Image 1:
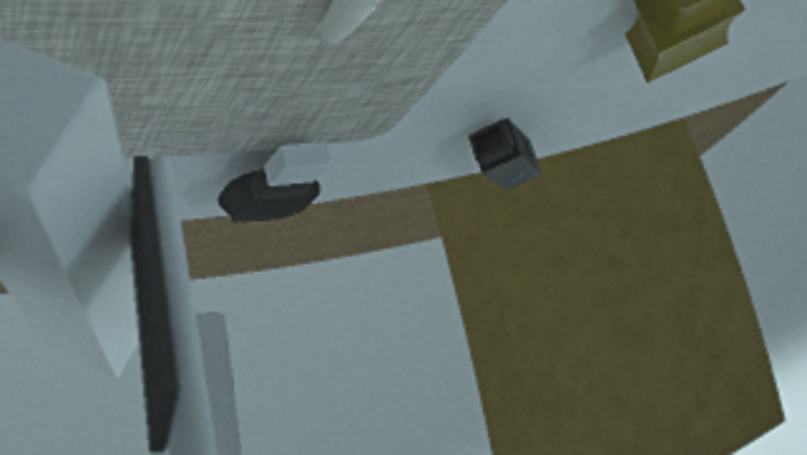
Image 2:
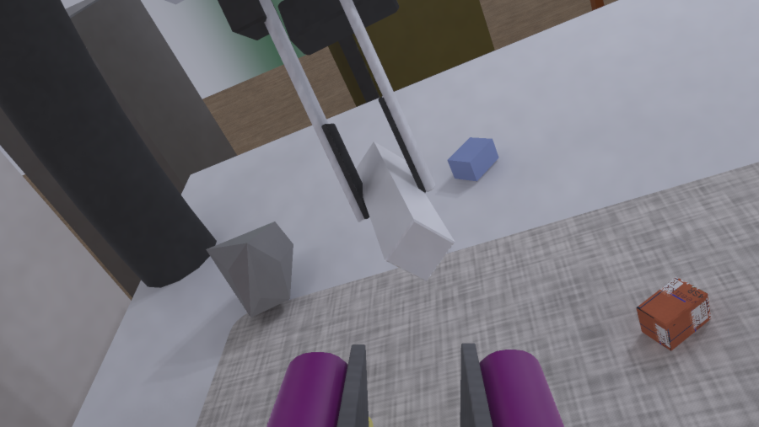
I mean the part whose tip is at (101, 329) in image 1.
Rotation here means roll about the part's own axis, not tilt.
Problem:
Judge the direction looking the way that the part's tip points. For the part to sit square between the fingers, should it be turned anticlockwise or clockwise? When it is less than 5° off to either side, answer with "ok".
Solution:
Anticlockwise
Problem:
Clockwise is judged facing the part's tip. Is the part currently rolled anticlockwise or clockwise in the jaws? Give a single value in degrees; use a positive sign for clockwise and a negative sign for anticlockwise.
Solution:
-30.3
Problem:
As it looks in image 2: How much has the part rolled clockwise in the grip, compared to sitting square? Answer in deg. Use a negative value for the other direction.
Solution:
-30.3
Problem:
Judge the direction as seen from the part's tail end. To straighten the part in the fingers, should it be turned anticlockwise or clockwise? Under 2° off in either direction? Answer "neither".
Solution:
Anticlockwise
